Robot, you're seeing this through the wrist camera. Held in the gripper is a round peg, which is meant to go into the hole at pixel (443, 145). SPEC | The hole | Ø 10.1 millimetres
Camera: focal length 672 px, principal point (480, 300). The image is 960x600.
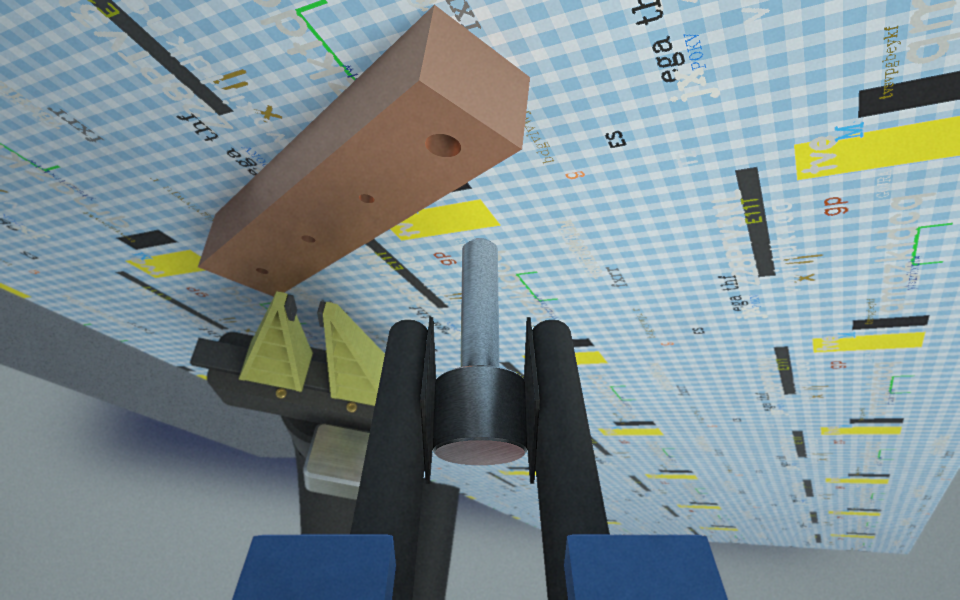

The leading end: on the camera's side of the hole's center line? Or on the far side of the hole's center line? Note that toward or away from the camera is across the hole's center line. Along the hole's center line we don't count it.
Camera's side
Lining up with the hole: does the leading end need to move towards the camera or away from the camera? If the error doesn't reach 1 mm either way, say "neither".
Away
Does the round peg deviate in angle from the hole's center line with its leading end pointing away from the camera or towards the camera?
Away
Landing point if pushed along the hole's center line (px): (494, 136)
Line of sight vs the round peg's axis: 57°
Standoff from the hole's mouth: 33 mm
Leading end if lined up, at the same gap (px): (425, 250)
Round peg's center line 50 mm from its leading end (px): (480, 443)
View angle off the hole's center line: 53°
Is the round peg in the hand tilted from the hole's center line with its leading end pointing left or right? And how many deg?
Left, 6°
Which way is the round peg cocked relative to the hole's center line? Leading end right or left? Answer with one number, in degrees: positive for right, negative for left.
-6
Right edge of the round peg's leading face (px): (491, 245)
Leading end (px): (480, 244)
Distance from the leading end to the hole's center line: 15 mm
